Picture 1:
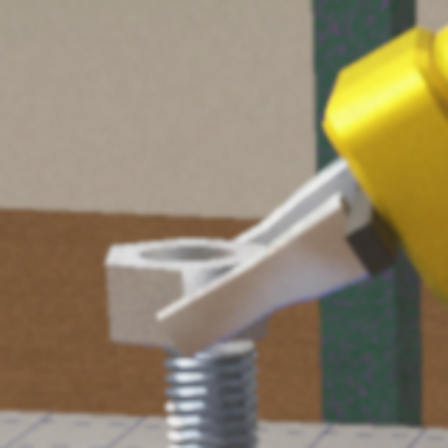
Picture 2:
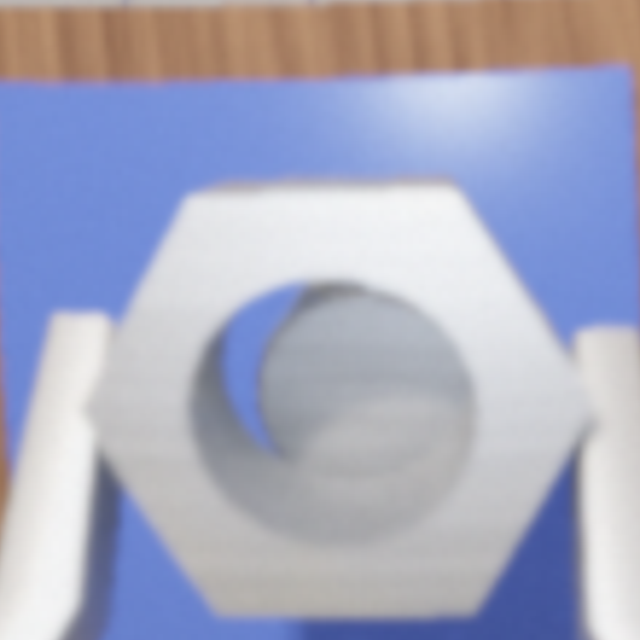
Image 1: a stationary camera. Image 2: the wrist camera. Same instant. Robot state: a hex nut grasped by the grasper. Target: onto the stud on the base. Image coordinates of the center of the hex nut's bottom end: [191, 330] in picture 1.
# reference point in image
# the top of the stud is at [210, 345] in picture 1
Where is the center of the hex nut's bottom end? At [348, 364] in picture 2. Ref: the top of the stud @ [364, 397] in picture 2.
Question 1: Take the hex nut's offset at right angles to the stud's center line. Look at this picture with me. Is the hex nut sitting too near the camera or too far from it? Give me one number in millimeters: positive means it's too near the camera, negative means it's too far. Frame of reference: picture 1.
+0.8 mm
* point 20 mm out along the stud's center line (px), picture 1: [207, 255]
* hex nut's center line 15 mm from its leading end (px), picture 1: [187, 263]
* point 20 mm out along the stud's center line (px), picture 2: [346, 466]
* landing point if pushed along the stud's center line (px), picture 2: [351, 355]
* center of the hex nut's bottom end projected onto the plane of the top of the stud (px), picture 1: [191, 346]
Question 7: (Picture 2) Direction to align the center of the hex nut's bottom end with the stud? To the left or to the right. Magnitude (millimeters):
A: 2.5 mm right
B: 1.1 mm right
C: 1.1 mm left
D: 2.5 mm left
B
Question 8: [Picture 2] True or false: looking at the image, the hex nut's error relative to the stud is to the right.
False
